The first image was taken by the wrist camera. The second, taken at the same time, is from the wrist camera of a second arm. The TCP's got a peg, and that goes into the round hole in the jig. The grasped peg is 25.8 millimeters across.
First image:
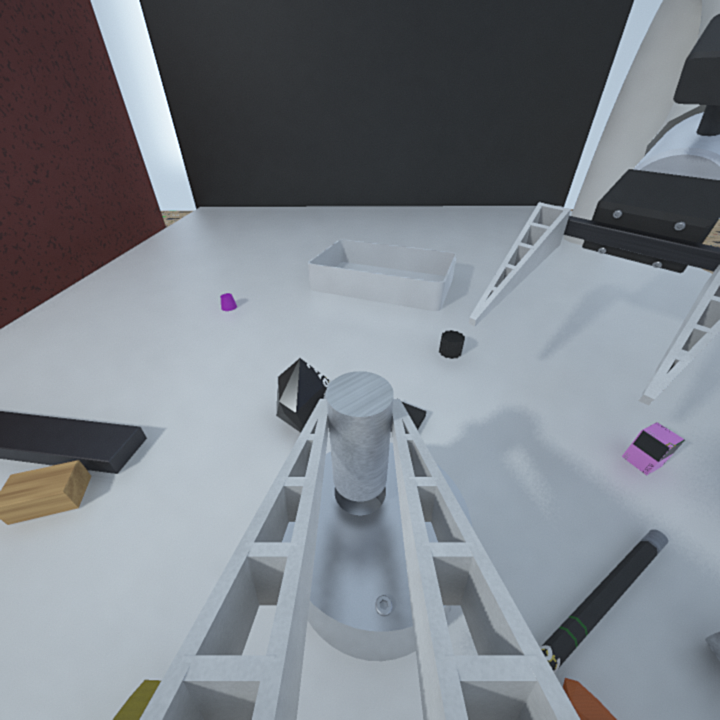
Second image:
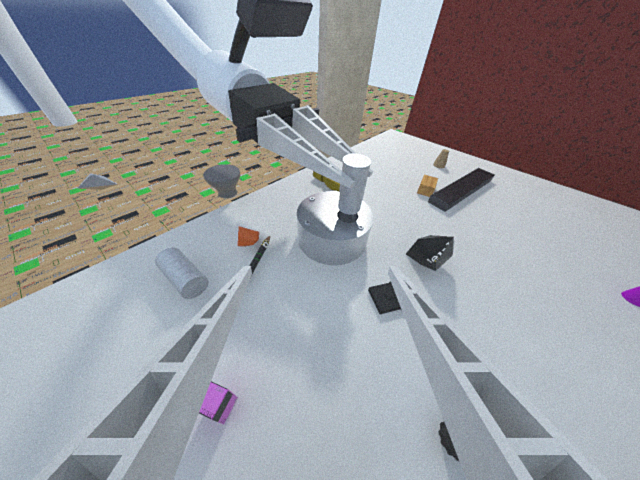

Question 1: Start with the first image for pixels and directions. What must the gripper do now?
It's lined up and straight, so guide it straight in.
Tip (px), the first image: x=360, y=476
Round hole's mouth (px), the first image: x=360, y=490
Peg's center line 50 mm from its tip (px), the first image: x=359, y=400
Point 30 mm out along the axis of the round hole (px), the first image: x=360, y=452
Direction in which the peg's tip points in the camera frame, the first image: [0.00, 0.80, 0.60]
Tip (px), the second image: x=349, y=207
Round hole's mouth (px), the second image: x=347, y=215
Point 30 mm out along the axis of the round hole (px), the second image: x=351, y=193
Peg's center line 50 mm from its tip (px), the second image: x=356, y=164
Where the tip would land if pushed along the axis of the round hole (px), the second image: x=347, y=215
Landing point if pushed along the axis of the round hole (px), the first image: x=360, y=490
